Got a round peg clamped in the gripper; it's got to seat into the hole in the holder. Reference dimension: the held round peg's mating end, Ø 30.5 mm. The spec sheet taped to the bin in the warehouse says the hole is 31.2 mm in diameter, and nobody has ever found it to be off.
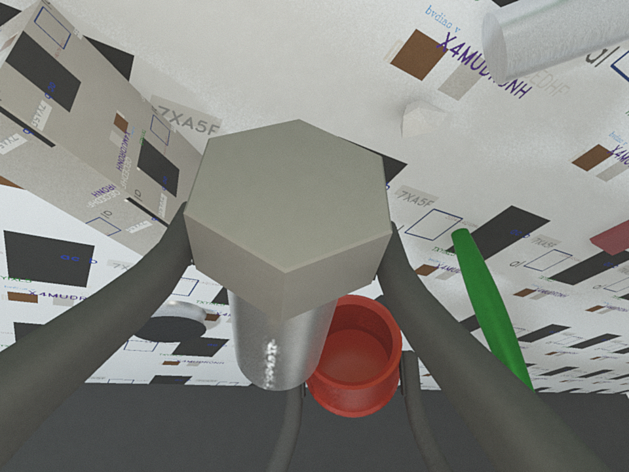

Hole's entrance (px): (350, 338)
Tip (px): (278, 346)
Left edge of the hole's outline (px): (309, 346)
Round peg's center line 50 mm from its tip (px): (285, 266)
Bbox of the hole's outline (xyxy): [309, 301, 393, 379]
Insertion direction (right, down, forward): [0.09, 0.64, 0.76]
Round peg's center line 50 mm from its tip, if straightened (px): (248, 264)
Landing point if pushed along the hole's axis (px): (280, 353)

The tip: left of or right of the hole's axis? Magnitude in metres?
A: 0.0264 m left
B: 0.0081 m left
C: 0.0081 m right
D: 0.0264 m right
A

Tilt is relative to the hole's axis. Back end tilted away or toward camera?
toward

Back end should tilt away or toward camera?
away

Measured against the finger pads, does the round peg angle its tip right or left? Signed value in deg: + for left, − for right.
0

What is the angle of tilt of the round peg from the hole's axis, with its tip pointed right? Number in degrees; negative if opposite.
-11

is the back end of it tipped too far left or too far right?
right
